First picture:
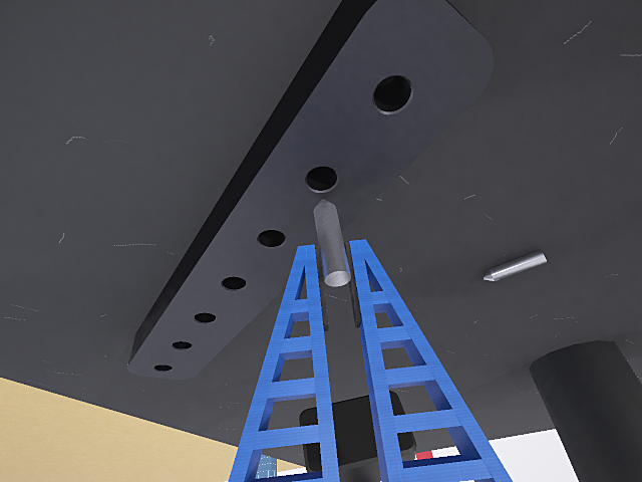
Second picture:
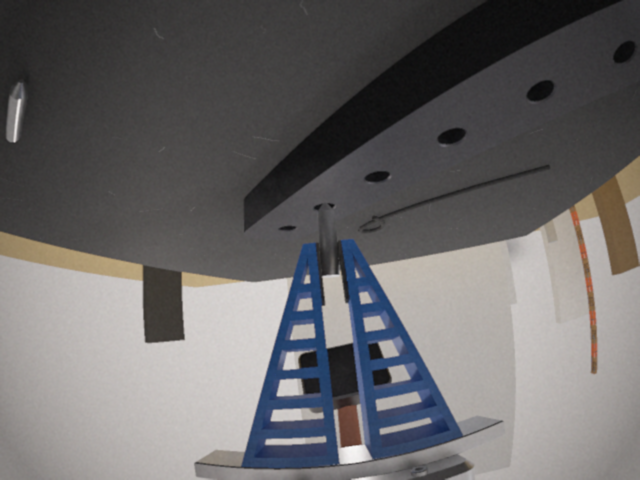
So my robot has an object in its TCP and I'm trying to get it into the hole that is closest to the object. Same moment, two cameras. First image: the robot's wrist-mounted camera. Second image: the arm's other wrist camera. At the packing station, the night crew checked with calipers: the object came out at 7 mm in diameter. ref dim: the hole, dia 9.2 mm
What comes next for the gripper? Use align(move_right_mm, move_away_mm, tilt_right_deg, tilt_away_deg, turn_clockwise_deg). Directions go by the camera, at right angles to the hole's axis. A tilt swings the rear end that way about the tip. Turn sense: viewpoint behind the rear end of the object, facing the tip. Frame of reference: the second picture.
align(-0.5, 7.5, 2, 0, 0)

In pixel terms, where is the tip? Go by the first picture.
[323, 201]

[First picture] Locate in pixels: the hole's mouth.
[321, 180]

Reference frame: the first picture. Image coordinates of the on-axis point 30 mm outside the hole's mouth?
[333, 260]

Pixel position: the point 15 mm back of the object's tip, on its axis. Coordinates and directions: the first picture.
[330, 237]

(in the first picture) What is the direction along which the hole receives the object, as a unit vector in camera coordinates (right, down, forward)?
[-0.09, -0.76, 0.64]

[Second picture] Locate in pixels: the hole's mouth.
[324, 207]

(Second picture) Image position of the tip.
[324, 203]

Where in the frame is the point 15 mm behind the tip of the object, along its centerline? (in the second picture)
[327, 239]

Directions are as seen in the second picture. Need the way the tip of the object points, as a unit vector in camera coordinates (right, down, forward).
[-0.07, -0.97, 0.25]

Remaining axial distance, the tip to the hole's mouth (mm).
1.1 mm

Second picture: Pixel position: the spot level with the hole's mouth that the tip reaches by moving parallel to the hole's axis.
[324, 200]

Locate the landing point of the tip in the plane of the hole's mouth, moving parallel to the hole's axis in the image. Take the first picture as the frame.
[322, 198]

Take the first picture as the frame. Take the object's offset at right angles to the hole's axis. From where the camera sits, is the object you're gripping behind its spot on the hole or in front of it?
Behind

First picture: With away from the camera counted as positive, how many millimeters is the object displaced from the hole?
7.5 mm
